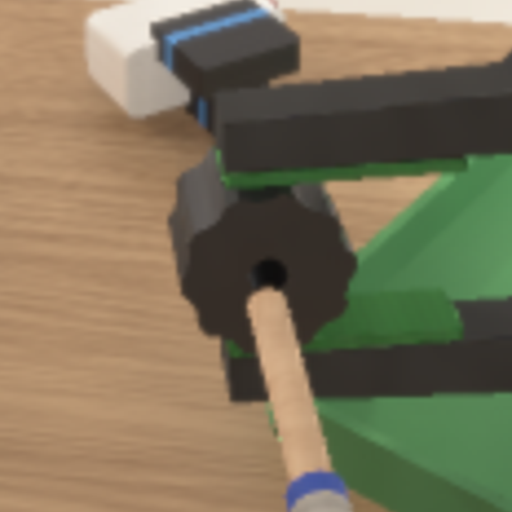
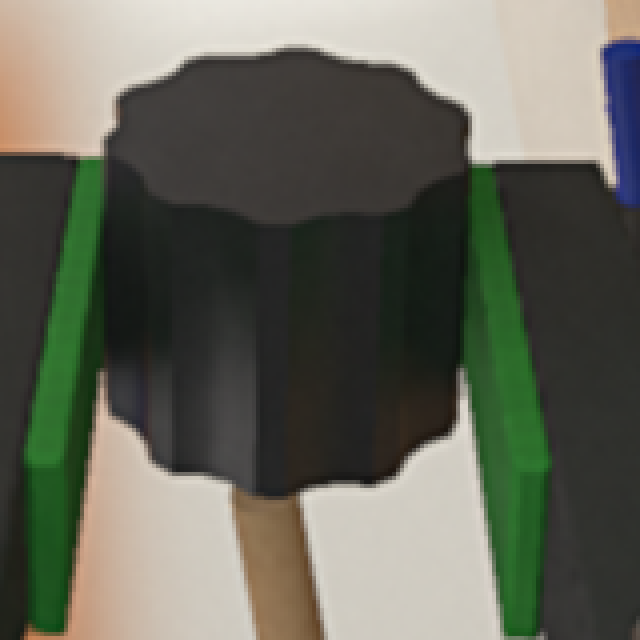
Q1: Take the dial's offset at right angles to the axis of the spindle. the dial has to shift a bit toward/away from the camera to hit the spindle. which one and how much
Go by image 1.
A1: toward, 3.6 mm
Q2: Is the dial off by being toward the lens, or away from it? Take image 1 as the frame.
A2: Away from the lens, 3.6 mm.
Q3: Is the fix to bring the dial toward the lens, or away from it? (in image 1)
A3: Toward the lens, 3.6 mm.
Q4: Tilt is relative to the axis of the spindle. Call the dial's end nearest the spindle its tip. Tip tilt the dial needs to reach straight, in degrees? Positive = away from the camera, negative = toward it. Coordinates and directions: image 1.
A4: +10°
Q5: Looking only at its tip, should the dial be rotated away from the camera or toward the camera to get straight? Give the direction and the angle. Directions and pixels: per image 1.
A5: Away from the camera, 10°
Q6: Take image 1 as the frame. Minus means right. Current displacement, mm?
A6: -1.3 mm
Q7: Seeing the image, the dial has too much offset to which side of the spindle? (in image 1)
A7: The right
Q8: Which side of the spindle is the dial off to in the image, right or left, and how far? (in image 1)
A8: Right, 1.3 mm
